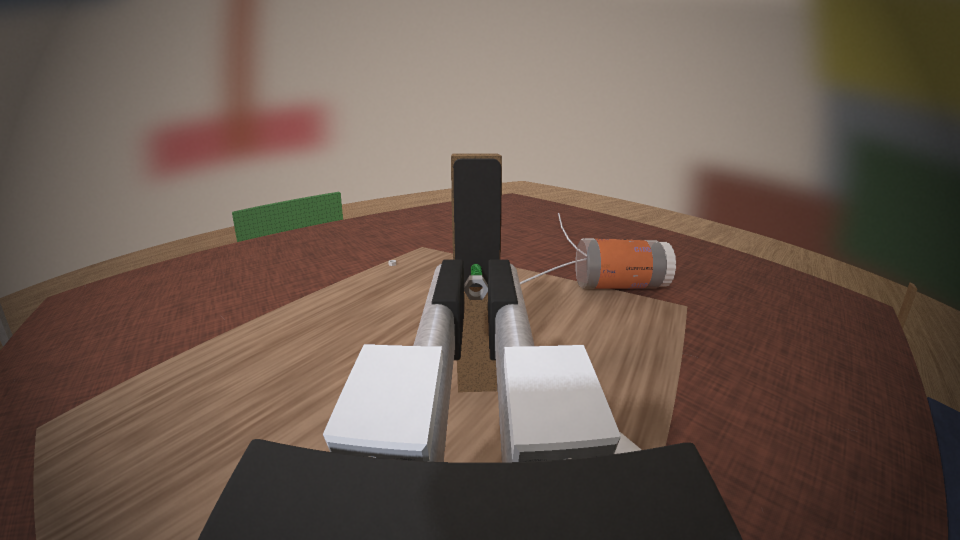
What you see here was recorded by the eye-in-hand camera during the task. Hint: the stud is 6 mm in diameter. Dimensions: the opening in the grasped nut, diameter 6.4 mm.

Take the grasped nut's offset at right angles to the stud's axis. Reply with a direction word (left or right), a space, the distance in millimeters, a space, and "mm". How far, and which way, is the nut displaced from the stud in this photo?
left 0.9 mm
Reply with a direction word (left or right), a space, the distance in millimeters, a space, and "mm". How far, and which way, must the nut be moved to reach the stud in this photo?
right 0.9 mm
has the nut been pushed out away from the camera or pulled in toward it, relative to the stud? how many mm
pulled in toward the camera, 6.5 mm
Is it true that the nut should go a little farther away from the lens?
Yes
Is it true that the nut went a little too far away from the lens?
No
